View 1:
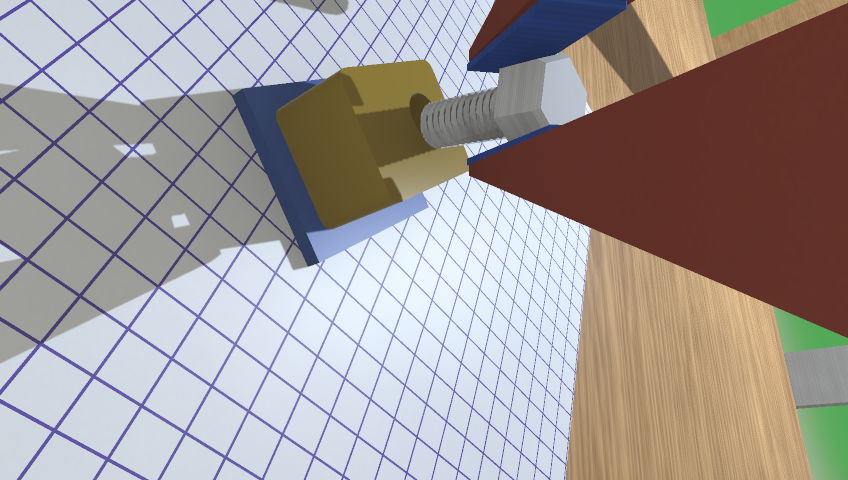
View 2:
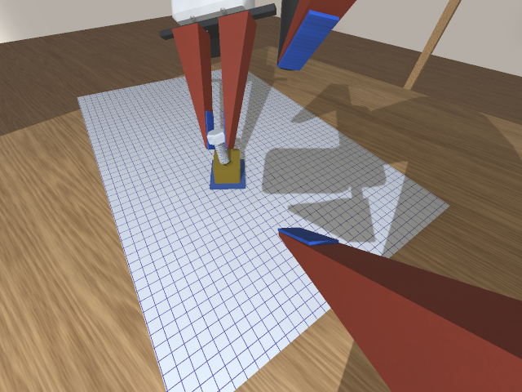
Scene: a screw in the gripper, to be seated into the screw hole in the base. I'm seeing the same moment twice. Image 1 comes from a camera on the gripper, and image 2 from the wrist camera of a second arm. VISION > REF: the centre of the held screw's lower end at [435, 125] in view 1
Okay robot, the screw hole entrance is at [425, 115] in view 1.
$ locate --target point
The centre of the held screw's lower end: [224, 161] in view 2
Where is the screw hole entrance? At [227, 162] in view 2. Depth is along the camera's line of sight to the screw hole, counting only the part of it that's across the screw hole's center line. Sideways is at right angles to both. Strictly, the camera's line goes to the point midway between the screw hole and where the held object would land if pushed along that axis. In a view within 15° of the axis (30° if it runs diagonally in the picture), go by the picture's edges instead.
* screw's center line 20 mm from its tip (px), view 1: [498, 113]
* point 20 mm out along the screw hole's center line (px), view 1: [491, 82]
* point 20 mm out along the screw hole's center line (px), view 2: [226, 149]
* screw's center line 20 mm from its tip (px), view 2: [220, 146]
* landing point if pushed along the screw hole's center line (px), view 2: [225, 162]
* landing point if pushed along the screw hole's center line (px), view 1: [430, 128]

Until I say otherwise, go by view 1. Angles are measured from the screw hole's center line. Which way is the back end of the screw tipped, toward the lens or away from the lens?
Toward the lens

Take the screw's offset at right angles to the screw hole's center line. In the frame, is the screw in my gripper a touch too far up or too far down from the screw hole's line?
down

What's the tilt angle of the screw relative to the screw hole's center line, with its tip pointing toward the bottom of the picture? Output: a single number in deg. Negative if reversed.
-10.4

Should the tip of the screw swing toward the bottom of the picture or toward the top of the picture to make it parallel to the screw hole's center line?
down
